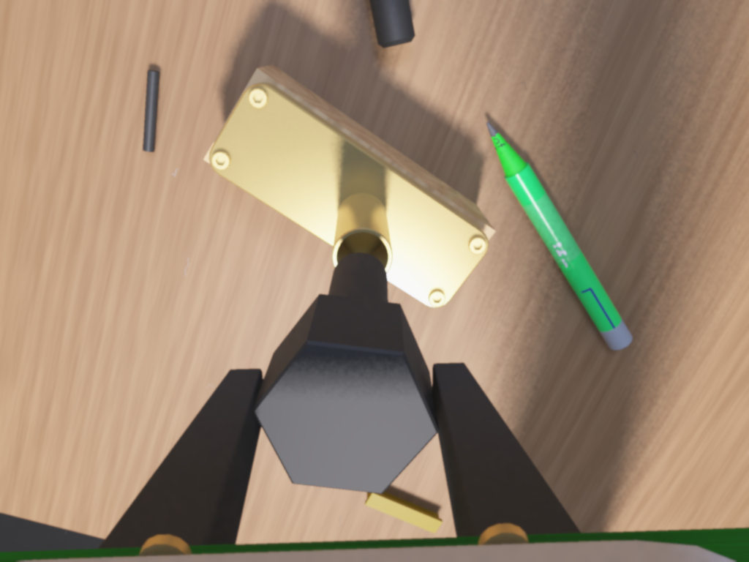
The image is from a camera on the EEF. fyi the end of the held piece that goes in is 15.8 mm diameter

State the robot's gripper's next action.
Move the held piece 0.7 mm right and 0.6 mm closer to the camera. Then guide it straight in.
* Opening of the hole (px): (362, 257)
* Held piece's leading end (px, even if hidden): (360, 276)
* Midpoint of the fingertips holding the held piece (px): (348, 384)
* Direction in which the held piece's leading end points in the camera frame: [0.01, -0.31, 0.95]
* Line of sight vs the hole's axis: 18°
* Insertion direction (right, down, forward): [-0.02, -0.35, 0.94]
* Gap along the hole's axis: 15.9 mm
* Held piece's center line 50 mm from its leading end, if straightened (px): (359, 356)
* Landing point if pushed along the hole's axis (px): (360, 259)
